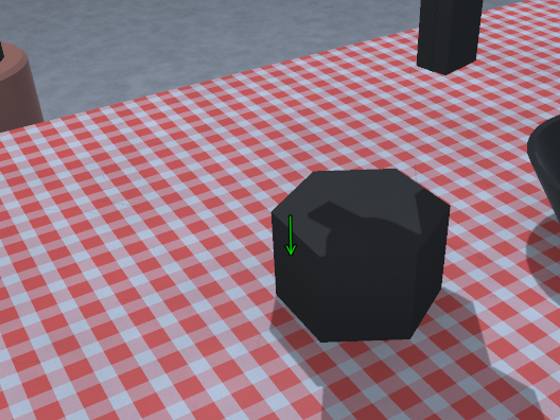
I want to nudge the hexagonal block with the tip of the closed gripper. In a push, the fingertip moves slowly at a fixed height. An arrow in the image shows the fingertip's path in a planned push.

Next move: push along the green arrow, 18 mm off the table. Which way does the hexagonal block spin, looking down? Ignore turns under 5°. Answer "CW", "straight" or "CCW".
CCW
